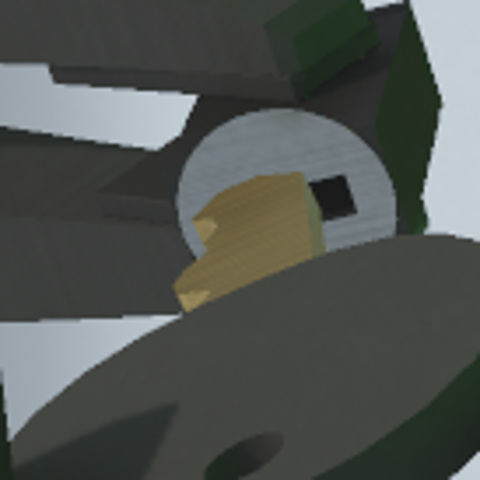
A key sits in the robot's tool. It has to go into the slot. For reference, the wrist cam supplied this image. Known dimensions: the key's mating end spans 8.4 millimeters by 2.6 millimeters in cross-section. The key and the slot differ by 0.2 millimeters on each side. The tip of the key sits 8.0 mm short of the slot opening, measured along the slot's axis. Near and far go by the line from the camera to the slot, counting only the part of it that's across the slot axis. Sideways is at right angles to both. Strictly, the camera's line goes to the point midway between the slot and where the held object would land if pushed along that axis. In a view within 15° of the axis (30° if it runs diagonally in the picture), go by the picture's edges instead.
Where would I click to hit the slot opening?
(287, 208)

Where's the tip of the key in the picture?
(246, 202)

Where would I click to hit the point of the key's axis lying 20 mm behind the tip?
(252, 319)

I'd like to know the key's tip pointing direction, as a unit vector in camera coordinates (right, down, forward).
[-0.22, -0.26, 0.94]

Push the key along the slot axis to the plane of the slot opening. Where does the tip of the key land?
(266, 149)

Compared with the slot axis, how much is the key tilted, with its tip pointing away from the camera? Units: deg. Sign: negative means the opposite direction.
10.4

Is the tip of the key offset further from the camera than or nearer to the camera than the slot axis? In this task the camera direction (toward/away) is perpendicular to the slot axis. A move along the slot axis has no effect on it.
Nearer

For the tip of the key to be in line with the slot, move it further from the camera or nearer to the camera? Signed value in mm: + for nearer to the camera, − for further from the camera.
-3.6

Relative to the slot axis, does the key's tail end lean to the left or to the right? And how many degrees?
Right, 7.5 degrees

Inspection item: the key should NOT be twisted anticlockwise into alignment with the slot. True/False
True
